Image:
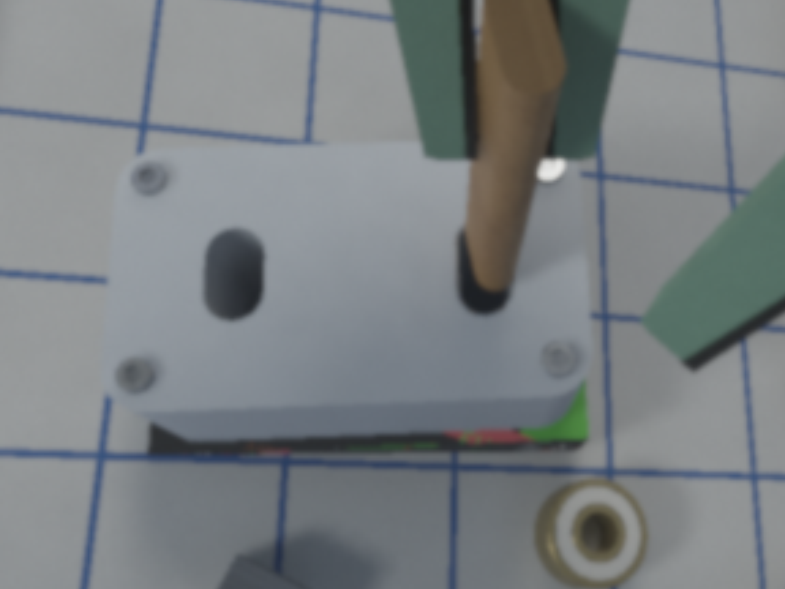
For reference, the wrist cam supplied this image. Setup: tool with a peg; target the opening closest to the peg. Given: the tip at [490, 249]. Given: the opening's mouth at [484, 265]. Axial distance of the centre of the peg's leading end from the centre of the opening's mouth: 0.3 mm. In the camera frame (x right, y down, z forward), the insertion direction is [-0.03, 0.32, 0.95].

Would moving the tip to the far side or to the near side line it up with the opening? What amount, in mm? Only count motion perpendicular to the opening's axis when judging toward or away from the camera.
Near side, 2.6 mm
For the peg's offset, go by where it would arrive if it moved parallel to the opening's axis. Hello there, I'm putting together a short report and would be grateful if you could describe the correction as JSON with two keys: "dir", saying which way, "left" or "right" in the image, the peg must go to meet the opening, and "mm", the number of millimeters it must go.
{"dir": "left", "mm": 0.8}
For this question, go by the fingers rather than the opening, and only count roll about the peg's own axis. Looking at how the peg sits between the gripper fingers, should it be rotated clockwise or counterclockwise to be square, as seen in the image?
Clockwise
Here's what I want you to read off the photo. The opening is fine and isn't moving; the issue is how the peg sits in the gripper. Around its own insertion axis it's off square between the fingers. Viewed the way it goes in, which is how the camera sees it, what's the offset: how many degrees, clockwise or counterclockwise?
13 degrees counterclockwise
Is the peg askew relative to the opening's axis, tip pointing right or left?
Left
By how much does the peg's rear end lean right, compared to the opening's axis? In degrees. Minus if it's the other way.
2
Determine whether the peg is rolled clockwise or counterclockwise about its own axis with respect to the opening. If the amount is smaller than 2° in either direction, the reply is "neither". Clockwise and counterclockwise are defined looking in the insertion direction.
Counterclockwise
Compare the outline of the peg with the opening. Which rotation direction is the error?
Counterclockwise
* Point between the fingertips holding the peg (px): [509, 150]
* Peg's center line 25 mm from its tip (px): [498, 192]
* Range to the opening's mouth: 16.5 cm
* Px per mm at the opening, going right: 6.3
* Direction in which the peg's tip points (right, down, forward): [-0.07, 0.33, 0.94]
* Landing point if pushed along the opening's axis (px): [489, 250]
